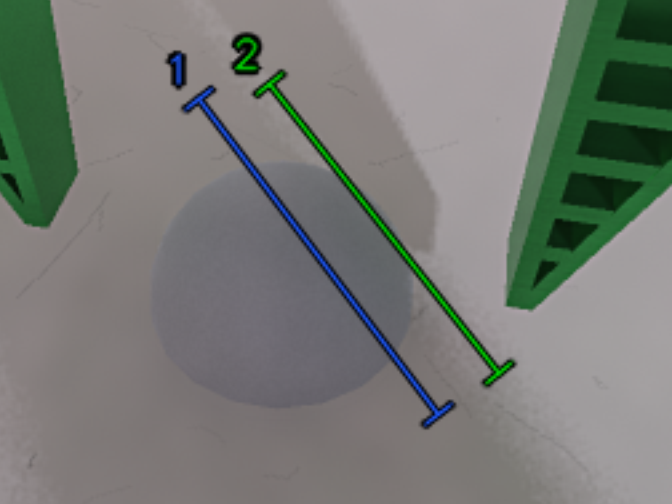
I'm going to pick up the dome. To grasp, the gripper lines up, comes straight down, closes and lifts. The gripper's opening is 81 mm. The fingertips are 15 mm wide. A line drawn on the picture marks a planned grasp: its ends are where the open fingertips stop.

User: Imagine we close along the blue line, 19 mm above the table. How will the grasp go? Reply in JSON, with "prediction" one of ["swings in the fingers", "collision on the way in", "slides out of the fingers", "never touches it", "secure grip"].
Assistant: {"prediction": "slides out of the fingers"}
